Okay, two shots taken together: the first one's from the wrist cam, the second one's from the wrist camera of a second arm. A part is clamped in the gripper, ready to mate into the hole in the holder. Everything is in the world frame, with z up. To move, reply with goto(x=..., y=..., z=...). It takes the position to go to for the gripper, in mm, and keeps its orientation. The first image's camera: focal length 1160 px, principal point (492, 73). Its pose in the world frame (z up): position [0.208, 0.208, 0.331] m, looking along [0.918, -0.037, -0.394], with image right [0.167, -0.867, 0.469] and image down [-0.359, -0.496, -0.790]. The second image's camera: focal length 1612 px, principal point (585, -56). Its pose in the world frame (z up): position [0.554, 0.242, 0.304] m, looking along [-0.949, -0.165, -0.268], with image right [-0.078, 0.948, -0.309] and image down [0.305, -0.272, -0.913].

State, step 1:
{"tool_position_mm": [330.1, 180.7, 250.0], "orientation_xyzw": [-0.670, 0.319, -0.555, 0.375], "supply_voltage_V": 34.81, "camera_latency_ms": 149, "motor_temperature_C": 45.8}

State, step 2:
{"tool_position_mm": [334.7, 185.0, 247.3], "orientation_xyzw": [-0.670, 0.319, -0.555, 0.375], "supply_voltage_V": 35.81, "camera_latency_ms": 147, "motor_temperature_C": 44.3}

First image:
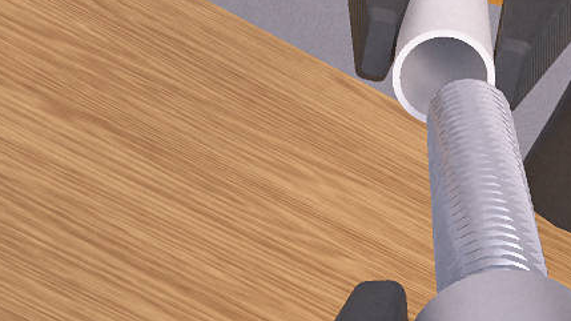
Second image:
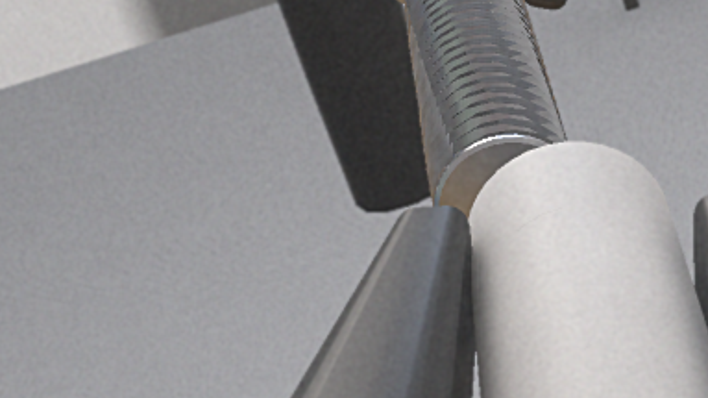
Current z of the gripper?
247.3 mm
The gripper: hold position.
goto(x=334.7, y=185.0, z=247.3)
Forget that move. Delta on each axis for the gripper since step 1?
[4.6, 4.3, -2.7]
